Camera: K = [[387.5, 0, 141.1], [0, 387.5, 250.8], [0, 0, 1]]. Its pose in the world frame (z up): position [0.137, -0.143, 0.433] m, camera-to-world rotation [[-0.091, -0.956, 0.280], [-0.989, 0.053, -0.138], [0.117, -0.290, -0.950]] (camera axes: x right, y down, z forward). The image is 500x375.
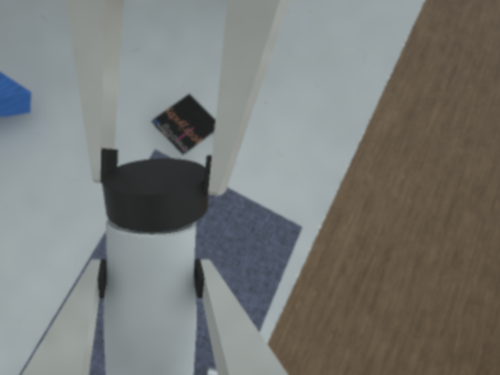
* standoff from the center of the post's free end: 4.7 mm

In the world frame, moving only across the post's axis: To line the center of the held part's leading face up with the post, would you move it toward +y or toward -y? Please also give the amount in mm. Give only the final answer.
+y, 2.9 mm
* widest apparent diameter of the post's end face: 87 px
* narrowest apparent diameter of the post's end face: 25 px

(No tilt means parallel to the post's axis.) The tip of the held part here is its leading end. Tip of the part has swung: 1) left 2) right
2

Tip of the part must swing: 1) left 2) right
1

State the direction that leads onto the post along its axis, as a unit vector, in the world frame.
[-0.79, 0.00, -0.61]
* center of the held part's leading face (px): (156, 208)

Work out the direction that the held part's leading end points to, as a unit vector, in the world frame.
[-0.69, -0.10, -0.72]

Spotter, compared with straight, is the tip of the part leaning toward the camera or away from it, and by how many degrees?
Away from the camera, 9°

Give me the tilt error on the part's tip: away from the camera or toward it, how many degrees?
Away from the camera, 9°
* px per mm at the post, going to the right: 2.4

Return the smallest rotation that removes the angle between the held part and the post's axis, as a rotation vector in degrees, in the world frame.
[4, 8, -5]
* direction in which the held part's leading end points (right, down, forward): [0.08, 0.86, 0.50]
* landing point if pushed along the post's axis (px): (156, 218)

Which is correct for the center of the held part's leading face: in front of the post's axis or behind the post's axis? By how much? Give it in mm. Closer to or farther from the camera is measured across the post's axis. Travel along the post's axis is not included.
behind, 2.5 mm
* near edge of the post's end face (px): (150, 234)
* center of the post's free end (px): (150, 220)
